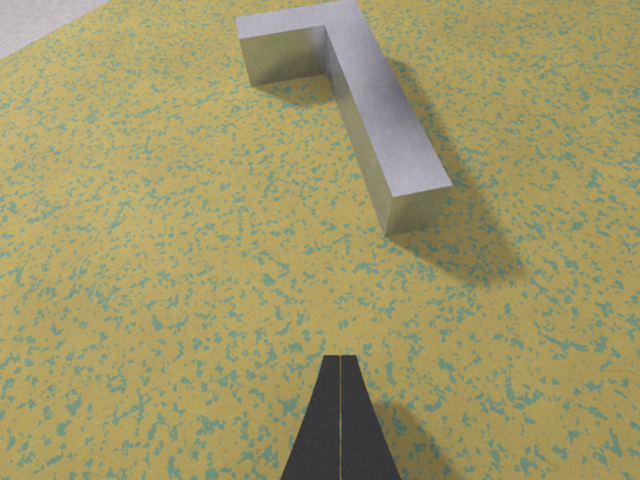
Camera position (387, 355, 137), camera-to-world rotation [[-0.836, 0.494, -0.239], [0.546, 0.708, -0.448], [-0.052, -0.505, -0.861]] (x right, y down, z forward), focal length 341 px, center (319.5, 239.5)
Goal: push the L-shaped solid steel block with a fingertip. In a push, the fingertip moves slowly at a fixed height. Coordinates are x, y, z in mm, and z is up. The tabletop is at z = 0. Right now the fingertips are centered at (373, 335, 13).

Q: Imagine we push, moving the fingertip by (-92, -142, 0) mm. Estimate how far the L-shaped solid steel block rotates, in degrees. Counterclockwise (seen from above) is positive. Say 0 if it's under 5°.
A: 0

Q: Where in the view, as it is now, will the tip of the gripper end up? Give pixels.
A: (330, 67)
